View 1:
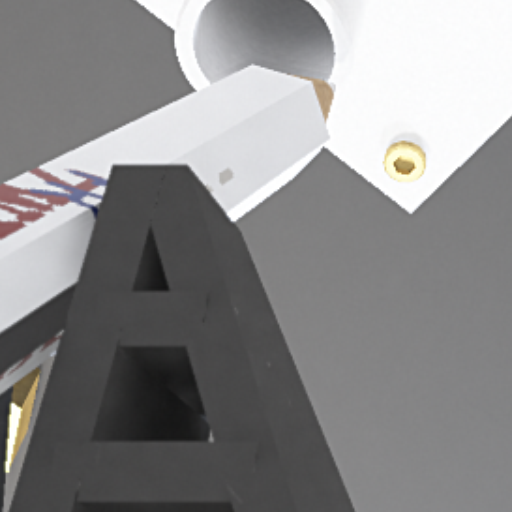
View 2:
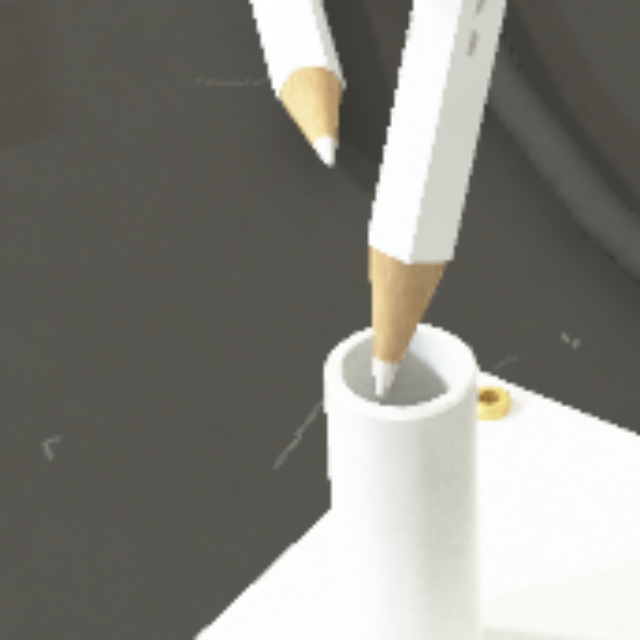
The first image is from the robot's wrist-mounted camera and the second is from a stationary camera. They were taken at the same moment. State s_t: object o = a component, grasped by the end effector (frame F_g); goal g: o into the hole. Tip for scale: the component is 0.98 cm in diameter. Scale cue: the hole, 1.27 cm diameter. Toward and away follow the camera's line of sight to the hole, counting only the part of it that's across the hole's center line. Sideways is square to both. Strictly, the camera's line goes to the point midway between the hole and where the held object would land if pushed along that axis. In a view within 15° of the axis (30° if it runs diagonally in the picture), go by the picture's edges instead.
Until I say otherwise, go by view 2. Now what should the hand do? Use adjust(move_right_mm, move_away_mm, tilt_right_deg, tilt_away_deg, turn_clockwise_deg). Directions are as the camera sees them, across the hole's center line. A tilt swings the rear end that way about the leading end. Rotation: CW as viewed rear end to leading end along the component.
adjust(2.2, 6.2, -12, -10, 0)
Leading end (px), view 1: (330, 86)
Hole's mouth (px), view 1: (264, 48)
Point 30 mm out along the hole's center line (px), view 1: (205, 197)
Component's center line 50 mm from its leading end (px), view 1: (109, 220)
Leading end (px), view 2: (380, 393)
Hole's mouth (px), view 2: (400, 368)
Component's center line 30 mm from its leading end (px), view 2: (434, 125)
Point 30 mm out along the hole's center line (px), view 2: (392, 125)
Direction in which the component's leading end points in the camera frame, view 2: [-0.18, 0.80, 0.57]
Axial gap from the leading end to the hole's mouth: 1.8 mm
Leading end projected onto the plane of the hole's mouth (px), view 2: (381, 407)
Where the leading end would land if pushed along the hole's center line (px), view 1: (333, 79)
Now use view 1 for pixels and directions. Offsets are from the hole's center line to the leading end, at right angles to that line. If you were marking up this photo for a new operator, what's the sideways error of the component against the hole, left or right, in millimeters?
Right, 6.6 mm
